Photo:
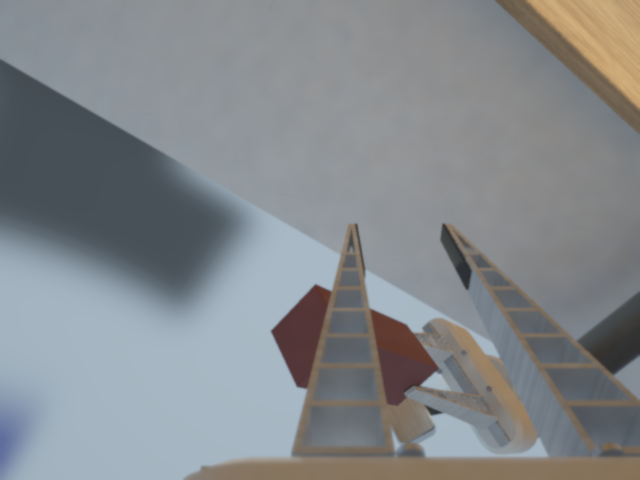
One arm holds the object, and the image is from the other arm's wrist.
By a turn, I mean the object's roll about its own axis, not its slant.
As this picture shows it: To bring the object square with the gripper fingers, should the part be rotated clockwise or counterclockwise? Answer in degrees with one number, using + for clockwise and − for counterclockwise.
5
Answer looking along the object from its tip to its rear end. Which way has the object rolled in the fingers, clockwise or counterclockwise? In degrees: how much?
5° counterclockwise
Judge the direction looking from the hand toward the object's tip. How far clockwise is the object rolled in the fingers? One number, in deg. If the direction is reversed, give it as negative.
5
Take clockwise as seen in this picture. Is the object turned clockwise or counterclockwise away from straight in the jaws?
Counterclockwise
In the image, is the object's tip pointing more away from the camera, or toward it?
Toward
